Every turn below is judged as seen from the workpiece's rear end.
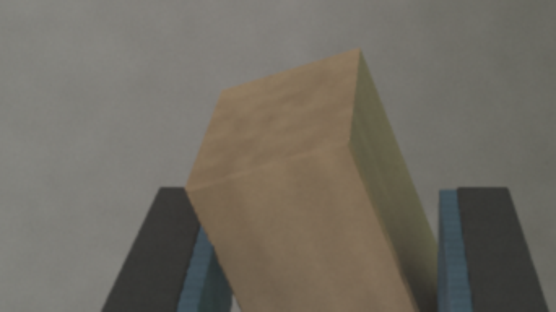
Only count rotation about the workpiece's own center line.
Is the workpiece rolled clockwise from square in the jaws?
no
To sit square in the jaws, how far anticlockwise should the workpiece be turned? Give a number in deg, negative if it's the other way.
-19.6
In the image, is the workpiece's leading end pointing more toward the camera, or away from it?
away
